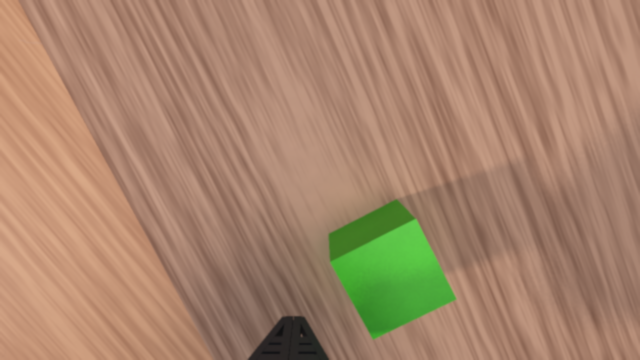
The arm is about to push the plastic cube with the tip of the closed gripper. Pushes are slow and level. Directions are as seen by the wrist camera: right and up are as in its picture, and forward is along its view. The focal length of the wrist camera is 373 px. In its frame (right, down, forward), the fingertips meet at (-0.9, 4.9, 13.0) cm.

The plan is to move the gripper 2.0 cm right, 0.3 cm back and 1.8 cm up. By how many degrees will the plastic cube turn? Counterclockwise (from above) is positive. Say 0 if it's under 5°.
-14
